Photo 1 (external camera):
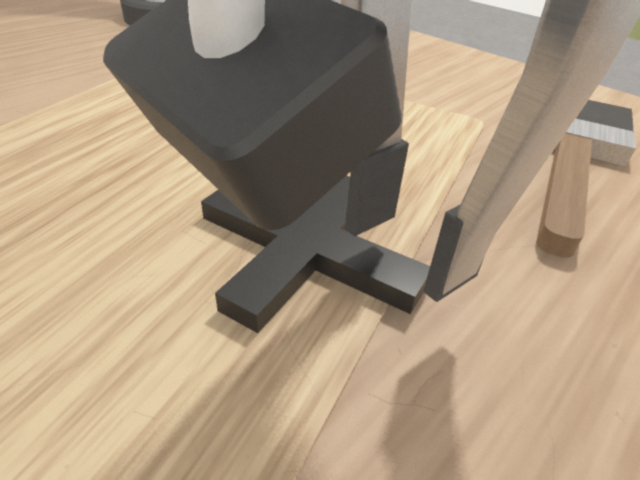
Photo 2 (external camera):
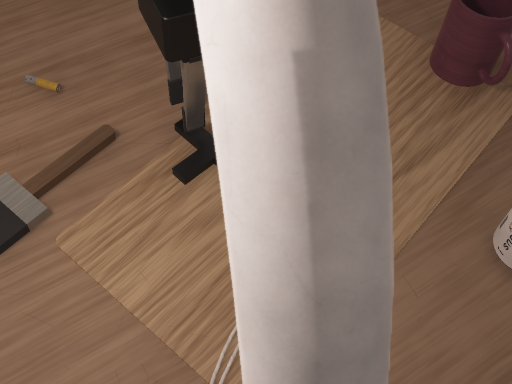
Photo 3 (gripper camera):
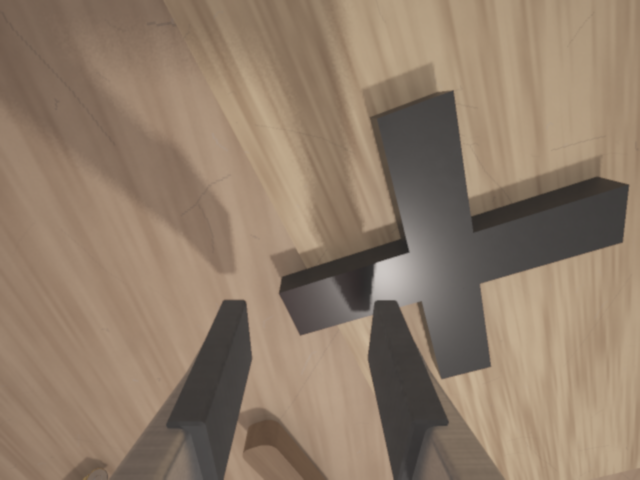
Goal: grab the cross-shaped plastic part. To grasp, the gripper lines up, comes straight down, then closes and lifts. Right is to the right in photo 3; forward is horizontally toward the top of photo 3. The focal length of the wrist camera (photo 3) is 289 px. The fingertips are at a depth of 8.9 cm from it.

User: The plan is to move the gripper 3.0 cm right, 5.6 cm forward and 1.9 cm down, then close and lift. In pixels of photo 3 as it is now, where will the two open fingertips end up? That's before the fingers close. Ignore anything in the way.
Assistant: [348, 131] and [475, 134]

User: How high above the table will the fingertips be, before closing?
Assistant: 0.6 cm

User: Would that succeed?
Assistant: Yes.

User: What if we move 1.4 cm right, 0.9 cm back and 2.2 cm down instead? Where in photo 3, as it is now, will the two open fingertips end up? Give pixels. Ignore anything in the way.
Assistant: [300, 309] and [395, 309]

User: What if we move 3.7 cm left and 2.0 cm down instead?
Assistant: [160, 293] and [261, 294]

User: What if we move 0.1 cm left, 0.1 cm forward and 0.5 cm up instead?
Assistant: [241, 340] and [369, 340]

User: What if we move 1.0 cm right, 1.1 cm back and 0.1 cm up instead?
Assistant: [283, 360] and [397, 360]

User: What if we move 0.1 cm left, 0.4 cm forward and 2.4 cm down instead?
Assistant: [258, 277] and [356, 277]
